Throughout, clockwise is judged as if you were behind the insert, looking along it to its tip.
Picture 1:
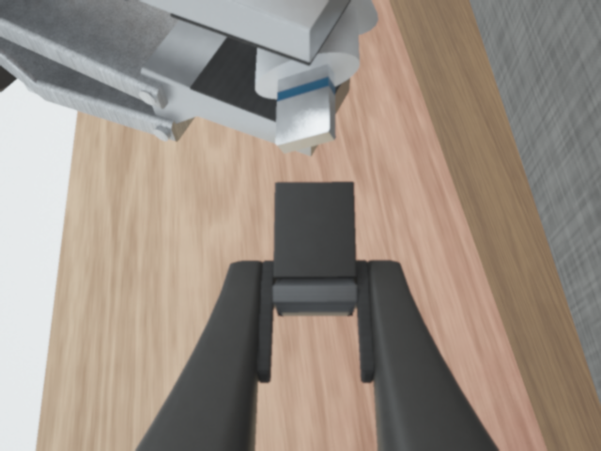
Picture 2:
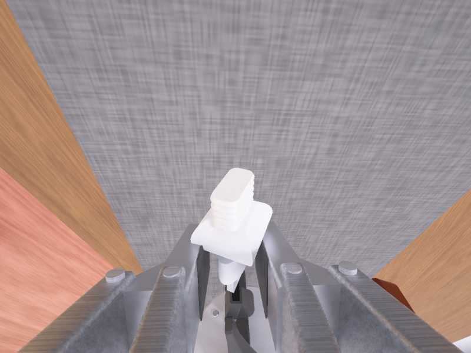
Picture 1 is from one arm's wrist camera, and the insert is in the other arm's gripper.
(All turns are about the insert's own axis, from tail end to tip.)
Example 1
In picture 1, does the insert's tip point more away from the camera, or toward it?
toward

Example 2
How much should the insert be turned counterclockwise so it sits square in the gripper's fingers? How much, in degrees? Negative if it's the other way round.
24
